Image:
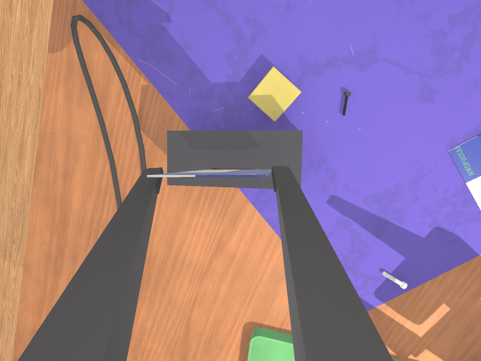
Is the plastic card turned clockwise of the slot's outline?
No.

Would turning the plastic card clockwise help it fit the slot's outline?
Yes.

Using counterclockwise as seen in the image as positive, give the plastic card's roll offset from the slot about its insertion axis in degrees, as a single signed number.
2
